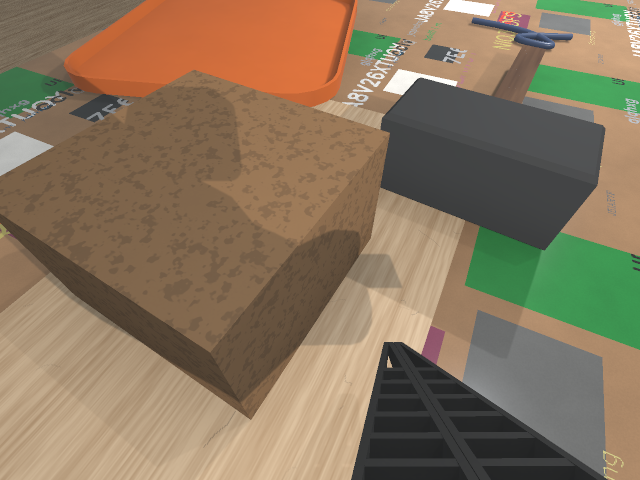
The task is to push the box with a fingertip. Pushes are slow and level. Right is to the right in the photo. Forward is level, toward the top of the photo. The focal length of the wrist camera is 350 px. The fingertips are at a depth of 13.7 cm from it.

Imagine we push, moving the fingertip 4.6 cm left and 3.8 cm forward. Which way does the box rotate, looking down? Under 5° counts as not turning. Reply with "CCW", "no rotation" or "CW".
no rotation

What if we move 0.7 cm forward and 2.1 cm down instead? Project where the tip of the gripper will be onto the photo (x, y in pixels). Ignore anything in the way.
(383, 351)

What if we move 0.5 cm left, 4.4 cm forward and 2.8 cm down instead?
(363, 289)

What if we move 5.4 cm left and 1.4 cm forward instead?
(259, 315)

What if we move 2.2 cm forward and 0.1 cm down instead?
(385, 298)

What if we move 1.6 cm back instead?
(398, 389)

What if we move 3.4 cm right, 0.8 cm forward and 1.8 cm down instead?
(460, 346)

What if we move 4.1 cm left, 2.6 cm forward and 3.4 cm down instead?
(294, 325)
